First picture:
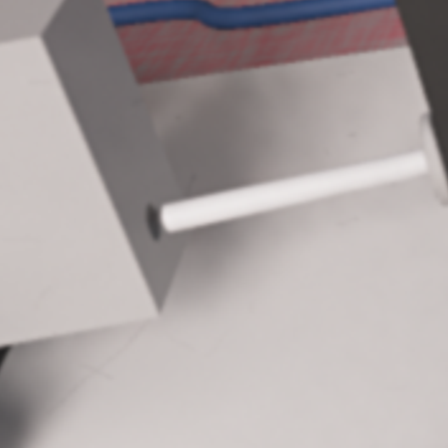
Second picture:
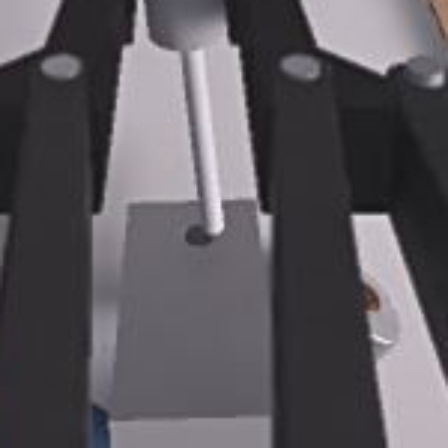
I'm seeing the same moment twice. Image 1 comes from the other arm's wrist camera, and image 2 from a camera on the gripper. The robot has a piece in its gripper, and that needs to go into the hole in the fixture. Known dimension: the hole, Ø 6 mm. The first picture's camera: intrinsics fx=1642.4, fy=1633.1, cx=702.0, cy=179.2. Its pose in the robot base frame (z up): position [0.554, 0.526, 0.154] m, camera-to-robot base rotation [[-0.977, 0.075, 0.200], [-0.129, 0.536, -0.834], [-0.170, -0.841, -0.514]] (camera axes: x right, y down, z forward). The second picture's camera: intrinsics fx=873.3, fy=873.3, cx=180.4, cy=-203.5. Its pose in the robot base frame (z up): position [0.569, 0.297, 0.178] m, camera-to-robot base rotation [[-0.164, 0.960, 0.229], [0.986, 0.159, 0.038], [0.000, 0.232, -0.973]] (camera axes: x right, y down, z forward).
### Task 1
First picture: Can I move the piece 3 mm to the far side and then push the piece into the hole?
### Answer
Not yet. Tilt the piece's tail end 4 degrees to the near side, pivoting on its tip. Then make that move, and push it straight in.
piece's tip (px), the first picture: (167, 218)
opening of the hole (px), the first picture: (154, 222)
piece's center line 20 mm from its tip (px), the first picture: (291, 191)
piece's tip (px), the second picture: (212, 226)
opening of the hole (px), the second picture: (199, 234)
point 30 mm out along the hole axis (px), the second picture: (194, 101)
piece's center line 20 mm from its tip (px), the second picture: (201, 137)
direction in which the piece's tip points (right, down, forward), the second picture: [0.11, 0.97, 0.23]
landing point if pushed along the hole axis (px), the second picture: (213, 240)
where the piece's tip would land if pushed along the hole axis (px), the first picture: (146, 222)
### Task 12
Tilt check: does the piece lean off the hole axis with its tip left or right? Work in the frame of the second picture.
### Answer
right
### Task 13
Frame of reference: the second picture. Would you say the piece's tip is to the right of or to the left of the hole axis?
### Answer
right
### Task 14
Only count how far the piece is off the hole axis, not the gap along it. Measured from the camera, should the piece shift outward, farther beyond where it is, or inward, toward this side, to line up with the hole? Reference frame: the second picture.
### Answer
Outward
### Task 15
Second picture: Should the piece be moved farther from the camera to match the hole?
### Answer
Yes
